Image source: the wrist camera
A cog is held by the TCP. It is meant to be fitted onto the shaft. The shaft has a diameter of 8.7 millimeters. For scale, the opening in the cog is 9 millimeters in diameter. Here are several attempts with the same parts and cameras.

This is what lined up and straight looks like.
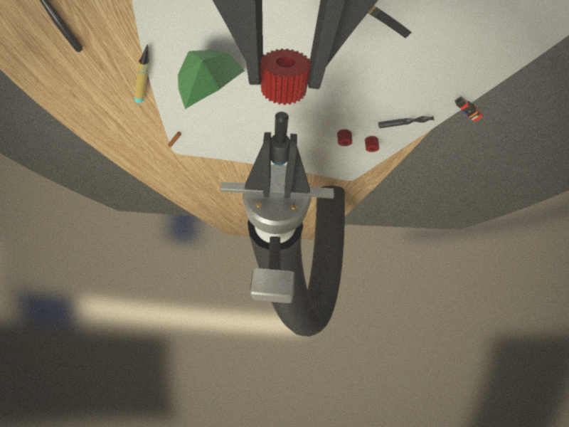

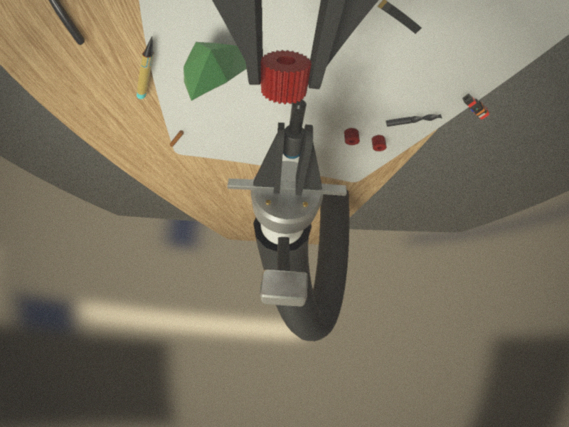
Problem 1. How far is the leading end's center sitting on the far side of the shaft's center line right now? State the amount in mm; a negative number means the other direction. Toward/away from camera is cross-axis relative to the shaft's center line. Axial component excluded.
-3.6
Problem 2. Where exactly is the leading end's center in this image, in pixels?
[283, 90]
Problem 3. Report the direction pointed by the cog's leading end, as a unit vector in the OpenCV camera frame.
[-0.06, 0.38, 0.92]
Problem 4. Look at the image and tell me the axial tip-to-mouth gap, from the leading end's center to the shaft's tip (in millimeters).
11.5 mm

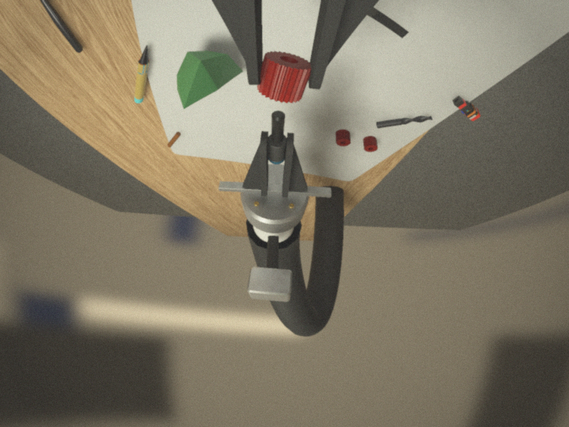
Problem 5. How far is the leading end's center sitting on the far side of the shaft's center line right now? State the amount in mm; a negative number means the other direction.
-4.1
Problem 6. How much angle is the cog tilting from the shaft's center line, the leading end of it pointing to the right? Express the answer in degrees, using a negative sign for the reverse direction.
-11.6
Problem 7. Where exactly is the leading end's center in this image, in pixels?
[279, 91]
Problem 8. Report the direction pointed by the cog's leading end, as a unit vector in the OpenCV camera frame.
[-0.25, 0.51, 0.82]
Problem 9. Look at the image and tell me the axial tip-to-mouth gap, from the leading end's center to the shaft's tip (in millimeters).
24.3 mm

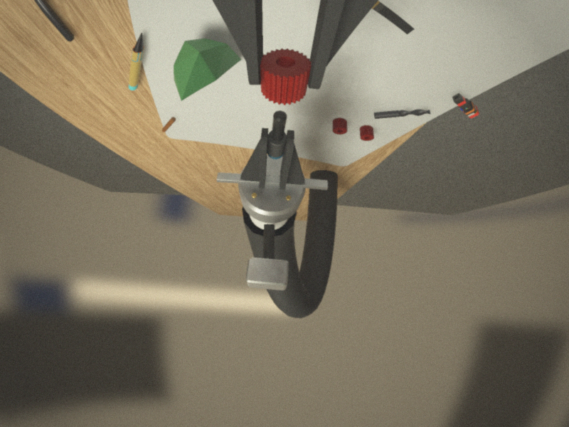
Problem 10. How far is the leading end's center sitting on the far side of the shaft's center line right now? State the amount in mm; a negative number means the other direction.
+1.5
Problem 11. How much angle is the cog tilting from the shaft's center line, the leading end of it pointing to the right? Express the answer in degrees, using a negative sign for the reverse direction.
+2.7
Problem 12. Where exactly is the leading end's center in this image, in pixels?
[283, 88]
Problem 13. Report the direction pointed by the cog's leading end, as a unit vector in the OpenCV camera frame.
[-0.05, 0.24, 0.97]
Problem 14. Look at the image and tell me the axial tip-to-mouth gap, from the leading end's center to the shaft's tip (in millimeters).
23.6 mm

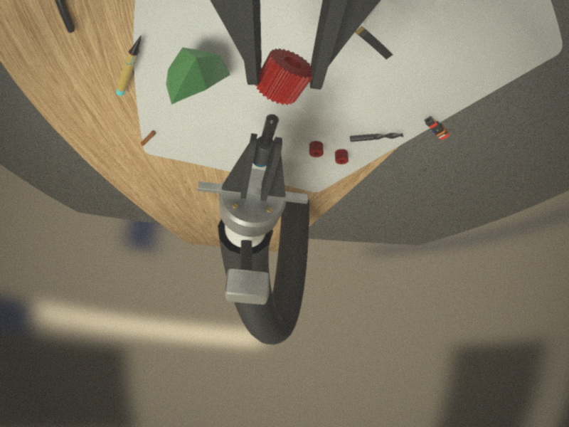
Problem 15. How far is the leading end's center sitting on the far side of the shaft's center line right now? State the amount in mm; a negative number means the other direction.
-7.4
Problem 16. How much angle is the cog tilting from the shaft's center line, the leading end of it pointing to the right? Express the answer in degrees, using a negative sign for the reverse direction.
-11.6
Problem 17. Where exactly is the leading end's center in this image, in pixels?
[276, 89]
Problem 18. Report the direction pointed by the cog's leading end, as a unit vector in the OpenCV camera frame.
[-0.44, 0.33, 0.84]
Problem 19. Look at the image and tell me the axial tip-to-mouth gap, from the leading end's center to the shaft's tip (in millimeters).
30.5 mm

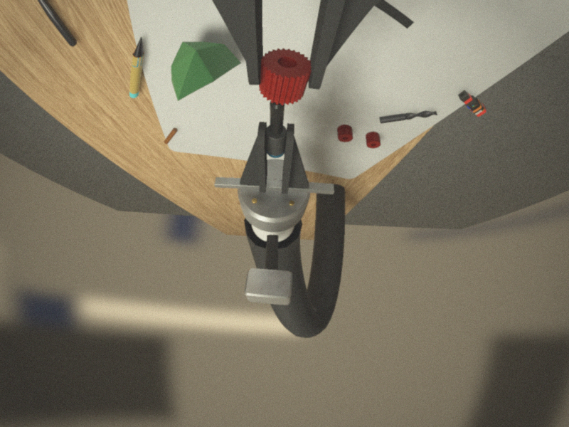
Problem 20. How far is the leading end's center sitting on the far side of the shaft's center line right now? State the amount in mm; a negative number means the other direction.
-0.1
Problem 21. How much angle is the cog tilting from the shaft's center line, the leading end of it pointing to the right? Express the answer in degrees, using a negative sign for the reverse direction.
-5.6
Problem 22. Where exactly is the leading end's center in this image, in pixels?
[281, 88]
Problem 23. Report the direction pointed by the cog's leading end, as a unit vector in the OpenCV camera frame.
[-0.15, 0.23, 0.96]
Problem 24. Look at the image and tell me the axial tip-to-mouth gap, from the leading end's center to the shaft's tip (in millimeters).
10.8 mm

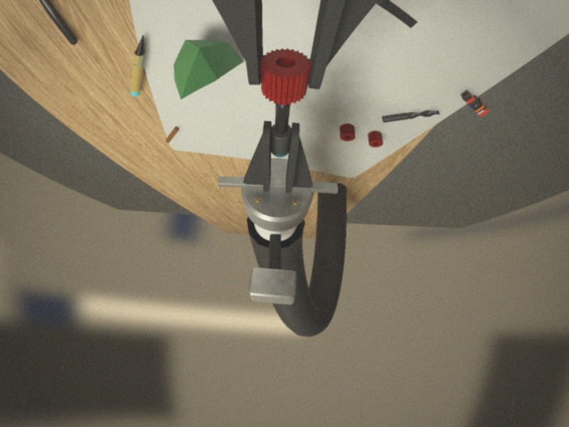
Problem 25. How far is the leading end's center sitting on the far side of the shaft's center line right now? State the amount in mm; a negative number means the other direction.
+0.1
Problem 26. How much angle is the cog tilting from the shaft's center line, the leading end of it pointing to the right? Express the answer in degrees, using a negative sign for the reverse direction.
+0.1
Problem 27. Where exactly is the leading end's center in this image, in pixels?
[284, 88]
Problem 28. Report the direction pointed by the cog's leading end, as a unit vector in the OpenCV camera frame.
[-0.05, 0.22, 0.97]
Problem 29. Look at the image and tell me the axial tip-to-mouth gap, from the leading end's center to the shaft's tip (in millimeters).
9.6 mm

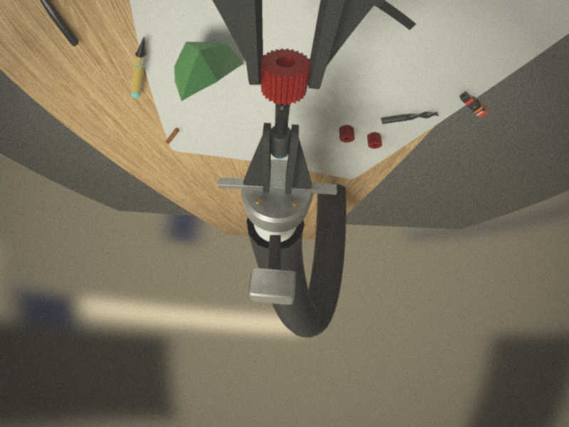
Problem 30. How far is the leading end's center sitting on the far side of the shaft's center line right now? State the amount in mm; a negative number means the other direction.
-0.1
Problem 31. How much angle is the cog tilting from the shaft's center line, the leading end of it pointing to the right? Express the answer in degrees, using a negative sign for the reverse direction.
0.0
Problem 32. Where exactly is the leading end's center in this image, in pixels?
[283, 88]
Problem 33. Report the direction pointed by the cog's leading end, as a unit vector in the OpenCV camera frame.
[-0.05, 0.23, 0.97]
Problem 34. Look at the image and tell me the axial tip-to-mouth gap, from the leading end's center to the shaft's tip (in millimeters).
11.7 mm
